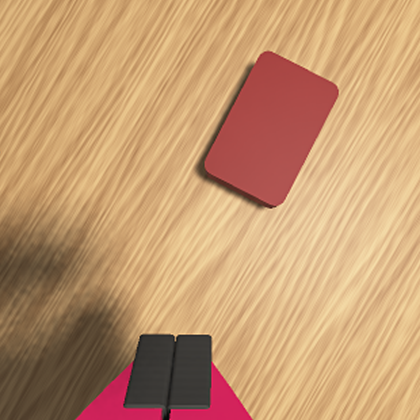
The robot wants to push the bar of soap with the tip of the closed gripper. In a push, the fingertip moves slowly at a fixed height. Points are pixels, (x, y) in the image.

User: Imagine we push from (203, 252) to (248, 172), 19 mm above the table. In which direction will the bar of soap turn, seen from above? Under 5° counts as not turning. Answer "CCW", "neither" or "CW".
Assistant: neither

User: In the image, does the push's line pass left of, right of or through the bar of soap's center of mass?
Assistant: Through it

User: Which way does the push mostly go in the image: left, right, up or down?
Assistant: up
